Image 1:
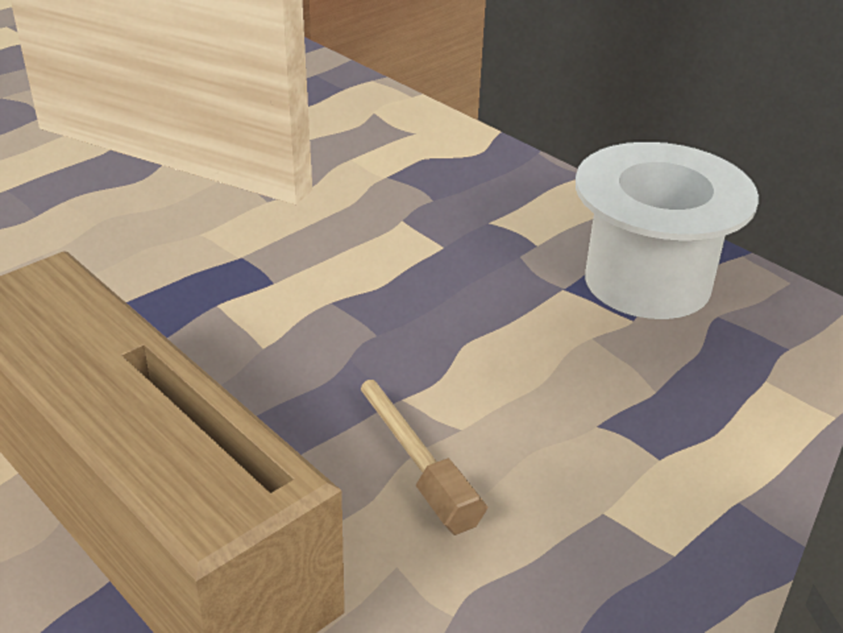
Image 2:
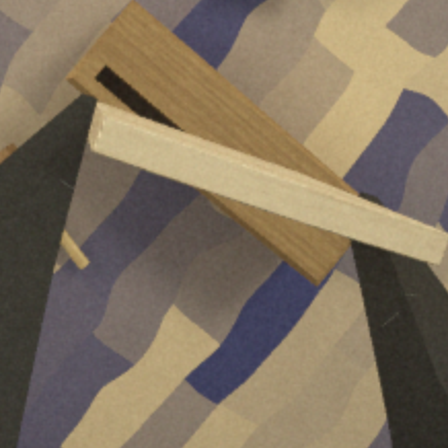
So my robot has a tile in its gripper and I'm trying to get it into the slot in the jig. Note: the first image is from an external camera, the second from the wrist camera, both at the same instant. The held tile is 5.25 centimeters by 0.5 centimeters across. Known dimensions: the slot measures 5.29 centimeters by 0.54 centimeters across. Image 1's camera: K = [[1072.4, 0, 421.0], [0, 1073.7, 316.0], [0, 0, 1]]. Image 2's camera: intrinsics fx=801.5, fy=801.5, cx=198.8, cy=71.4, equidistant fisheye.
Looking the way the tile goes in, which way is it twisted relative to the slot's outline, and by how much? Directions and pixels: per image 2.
Counterclockwise, 20°

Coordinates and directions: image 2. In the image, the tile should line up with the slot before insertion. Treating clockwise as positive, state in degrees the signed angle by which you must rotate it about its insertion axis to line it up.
+20°

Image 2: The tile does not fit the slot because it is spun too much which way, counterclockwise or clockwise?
counterclockwise
